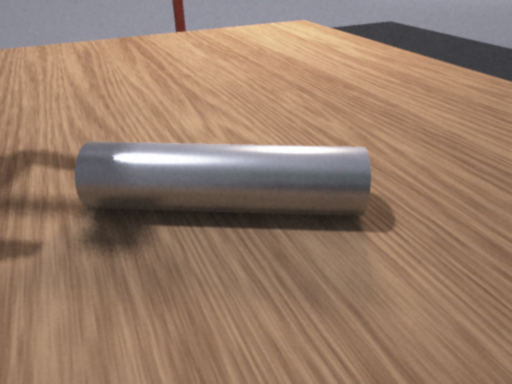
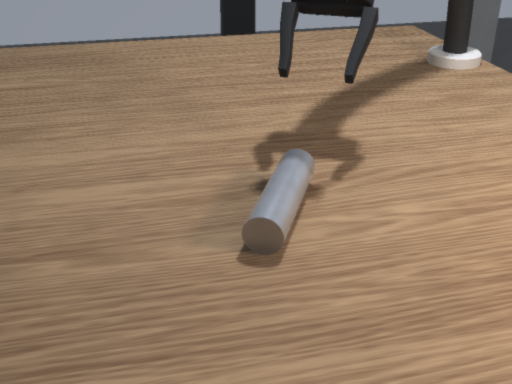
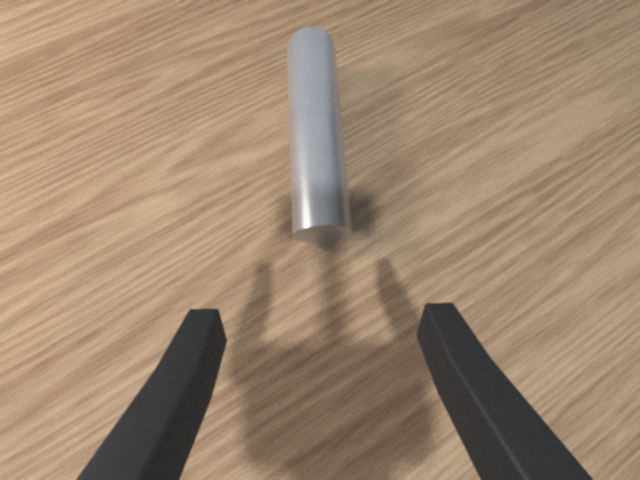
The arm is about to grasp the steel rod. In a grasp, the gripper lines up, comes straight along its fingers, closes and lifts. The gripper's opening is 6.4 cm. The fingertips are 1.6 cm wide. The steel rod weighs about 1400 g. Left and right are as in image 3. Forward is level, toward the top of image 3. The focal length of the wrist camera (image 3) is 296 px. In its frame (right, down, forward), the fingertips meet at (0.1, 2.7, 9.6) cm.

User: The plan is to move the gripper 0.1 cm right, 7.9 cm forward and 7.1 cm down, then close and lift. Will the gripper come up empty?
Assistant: Yes.

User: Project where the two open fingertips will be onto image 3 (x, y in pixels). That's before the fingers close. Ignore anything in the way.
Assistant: (269, 194) and (371, 192)
